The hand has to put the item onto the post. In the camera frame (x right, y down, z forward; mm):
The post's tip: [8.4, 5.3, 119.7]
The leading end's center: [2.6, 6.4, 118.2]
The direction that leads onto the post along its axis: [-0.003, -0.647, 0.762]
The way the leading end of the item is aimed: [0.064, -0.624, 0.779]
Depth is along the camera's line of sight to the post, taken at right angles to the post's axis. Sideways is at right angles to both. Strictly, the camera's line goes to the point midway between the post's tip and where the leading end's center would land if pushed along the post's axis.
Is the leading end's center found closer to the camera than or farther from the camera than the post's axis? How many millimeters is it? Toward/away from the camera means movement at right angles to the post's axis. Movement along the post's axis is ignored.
closer, 0.6 mm

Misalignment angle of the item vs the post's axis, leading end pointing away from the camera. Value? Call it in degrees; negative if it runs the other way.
1.9

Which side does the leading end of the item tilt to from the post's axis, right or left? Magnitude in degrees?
right, 3.7°

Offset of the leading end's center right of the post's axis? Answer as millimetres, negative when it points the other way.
-5.8
